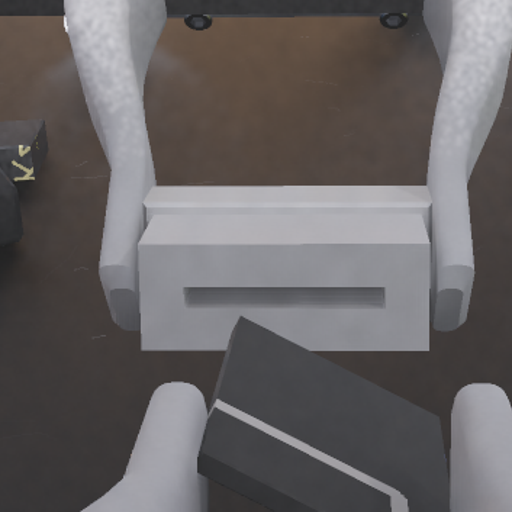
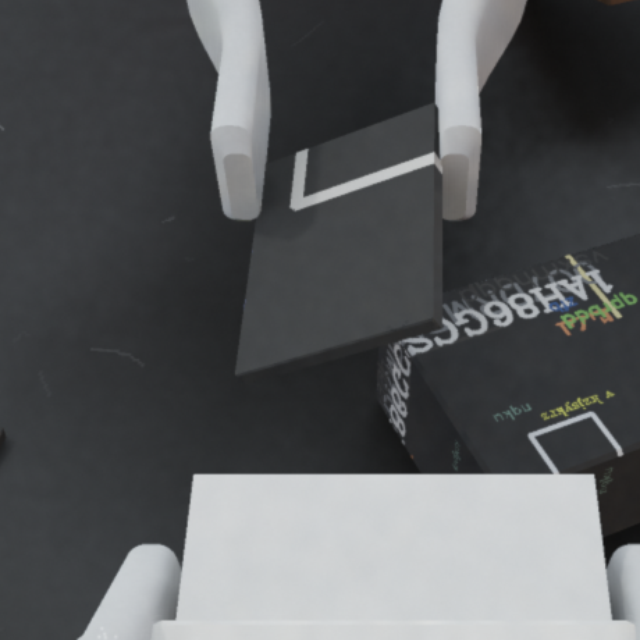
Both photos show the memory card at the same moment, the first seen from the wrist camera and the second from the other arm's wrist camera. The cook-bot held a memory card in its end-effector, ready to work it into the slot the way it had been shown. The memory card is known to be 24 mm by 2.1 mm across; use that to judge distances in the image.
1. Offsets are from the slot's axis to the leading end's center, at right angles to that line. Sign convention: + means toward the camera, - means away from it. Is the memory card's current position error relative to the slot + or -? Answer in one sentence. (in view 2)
The error is -.

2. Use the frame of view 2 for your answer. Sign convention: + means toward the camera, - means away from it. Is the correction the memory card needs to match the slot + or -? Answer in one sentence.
The correction is +.

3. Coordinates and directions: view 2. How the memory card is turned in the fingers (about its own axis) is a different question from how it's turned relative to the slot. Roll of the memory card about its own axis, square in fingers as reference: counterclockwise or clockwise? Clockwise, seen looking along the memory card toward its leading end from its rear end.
Clockwise

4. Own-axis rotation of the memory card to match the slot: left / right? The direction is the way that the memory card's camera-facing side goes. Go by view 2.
Right

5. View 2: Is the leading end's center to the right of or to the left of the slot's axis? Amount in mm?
Left, 6.1 mm

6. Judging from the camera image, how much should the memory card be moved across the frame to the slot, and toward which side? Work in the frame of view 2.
6.1 mm toward the right
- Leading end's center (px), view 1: (335, 373)
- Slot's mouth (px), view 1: (284, 297)
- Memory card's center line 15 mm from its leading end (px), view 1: (332, 435)
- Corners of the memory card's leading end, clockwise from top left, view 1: (240, 314), (439, 416), (429, 432), (231, 331)
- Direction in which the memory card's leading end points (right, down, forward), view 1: [0.06, -0.18, 0.98]
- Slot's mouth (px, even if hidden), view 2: (393, 510)
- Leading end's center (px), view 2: (335, 354)
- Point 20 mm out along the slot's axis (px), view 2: (393, 336)
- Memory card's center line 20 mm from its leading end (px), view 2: (345, 212)
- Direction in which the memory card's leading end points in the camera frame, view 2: [-0.03, 0.78, -0.63]
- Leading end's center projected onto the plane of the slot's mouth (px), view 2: (328, 520)
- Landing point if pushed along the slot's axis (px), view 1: (334, 312)
